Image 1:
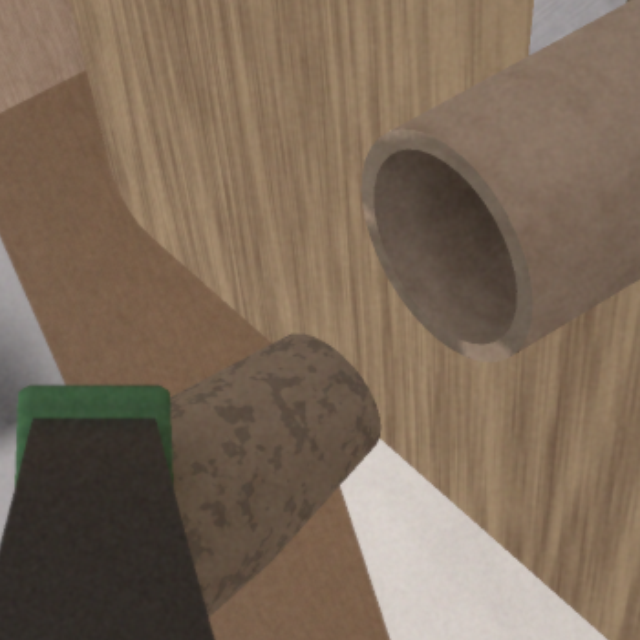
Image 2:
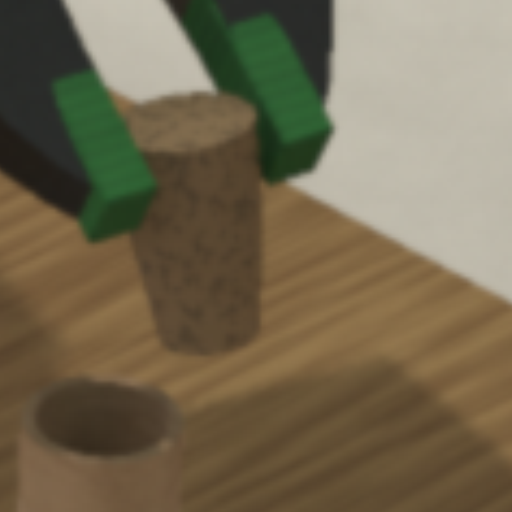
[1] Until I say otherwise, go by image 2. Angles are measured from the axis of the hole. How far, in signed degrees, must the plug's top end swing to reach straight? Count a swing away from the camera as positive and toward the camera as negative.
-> -6°
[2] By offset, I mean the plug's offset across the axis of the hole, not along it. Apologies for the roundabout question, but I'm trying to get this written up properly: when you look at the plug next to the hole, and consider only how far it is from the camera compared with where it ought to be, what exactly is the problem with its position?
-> It's too far from the camera
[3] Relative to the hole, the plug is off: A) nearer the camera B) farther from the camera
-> B
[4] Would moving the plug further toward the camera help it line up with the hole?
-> Yes
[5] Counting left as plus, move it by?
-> 14.1 mm
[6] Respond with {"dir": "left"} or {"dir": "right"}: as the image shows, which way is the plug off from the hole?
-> {"dir": "right"}
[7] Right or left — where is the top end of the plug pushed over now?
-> It is pushed over to the left.
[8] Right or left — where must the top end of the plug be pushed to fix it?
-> It must be pushed to the right.
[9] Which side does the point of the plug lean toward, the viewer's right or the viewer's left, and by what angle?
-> The viewer's right, 9°
